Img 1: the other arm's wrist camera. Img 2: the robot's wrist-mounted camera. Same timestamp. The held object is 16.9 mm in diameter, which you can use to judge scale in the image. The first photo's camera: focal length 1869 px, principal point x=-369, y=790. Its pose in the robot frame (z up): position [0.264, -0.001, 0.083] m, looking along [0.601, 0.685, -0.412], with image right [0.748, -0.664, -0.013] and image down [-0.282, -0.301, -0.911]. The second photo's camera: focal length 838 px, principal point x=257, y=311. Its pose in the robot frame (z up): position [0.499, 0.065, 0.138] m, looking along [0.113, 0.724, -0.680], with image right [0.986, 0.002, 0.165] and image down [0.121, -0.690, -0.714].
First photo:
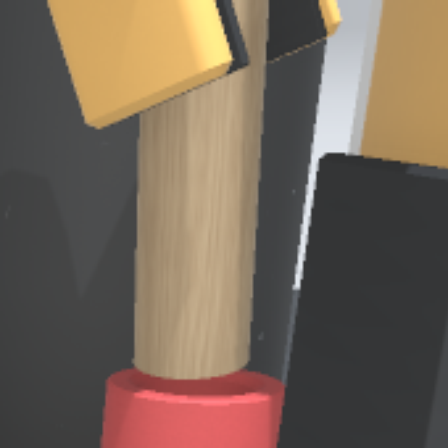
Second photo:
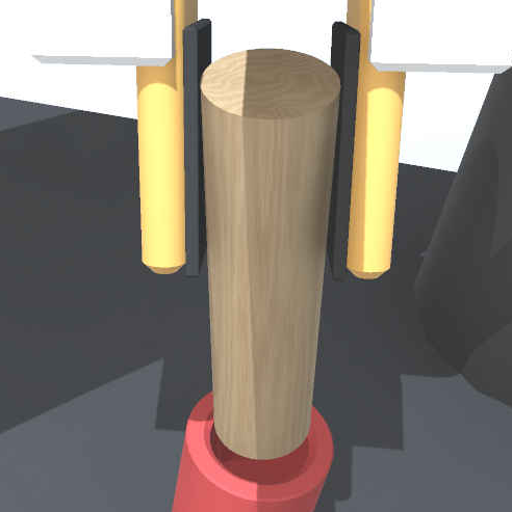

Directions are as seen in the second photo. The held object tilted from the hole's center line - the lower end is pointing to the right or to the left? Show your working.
Lower end at x=262, y=419
50 mm back along its center line: x=267, y=189
If it were straight, that would be at x=324, y=188
The difference has a component of 54.6 px to the left
At about 7.43 px/mm, that's 54.6 / 7.43 = 7.3 mm
Its tail end leans asin(7.3 / 50) = 8° that way, so its lower end points to the right
Answer: right

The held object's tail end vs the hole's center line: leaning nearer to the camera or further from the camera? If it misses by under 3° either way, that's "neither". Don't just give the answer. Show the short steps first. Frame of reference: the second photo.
If it were straight, the held object would be seen about 40° from end-on
It's seen about 38° from end-on
Its tail end leans 40 - 38 = 2° nearer to the camera, so its lower end points further from the camera
Answer: neither

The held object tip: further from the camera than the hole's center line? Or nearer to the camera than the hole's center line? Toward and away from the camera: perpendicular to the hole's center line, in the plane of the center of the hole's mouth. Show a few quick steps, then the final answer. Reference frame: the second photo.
The second photo: lower end at x=262, y=419, hole at x=260, y=436
The first photo: lower end at x=190, y=360, hole at x=196, y=382
Let g be the gap along the axis, d the offset away from the second photo's camera, and s the offset to the right in the second photo
s ≈ -0.6 mm
In the second photo it looks 2.9 mm out along the axis: 0.63 g + 0.78 d = 2.9
In the first photo it looks 3.2 mm out along the axis: 0.98 g + 0.14 d + 0.15 s = 3.2
Solving: g = 3.2 mm, d = 1.1 mm
Answer: further
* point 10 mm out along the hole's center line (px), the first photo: x=203, y=316
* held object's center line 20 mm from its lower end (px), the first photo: x=195, y=229
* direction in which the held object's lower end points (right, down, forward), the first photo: [0.11, 0.85, 0.51]
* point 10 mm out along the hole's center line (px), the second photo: x=270, y=400
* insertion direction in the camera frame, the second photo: [-0.17, 0.71, 0.68]
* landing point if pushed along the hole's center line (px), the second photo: x=259, y=431
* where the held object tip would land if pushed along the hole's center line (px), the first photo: x=188, y=381
